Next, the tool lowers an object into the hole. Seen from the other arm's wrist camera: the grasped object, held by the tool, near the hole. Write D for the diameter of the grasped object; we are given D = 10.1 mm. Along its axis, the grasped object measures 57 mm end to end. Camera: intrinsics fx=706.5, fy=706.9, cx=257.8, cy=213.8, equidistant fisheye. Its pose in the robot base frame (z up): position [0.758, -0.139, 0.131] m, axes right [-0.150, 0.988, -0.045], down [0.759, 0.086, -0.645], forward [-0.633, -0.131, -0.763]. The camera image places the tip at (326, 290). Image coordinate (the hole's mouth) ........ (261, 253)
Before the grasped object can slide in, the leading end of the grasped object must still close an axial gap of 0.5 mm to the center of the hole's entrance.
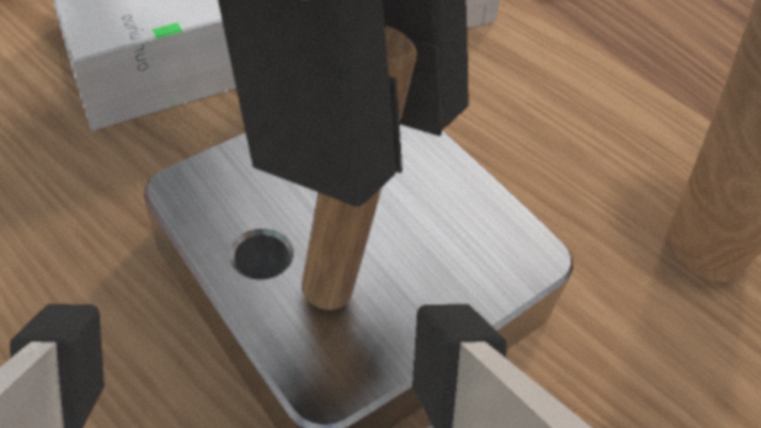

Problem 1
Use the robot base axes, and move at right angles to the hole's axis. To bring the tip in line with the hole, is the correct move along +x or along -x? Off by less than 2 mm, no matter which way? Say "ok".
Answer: -x
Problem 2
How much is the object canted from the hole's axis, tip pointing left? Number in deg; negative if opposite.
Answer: +6.0
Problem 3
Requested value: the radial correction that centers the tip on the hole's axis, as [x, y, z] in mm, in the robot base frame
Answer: [-7.8, -13.9, 0.0]
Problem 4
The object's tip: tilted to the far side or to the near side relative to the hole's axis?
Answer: near side
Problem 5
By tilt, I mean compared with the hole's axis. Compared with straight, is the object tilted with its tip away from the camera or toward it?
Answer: It's tilted with its tip toward the camera.
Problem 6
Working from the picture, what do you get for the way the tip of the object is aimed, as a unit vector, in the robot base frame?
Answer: [0.04, -0.10, -0.99]
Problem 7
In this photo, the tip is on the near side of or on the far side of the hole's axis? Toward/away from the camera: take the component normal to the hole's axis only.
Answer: near side
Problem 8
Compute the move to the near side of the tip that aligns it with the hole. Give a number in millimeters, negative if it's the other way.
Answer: -10
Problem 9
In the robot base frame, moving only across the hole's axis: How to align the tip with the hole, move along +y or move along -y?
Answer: -y
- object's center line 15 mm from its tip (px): (337, 241)
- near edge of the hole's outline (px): (260, 276)
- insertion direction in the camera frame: [0.05, 0.65, 0.76]
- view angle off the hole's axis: 37.1 degrees
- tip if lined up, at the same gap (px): (261, 251)
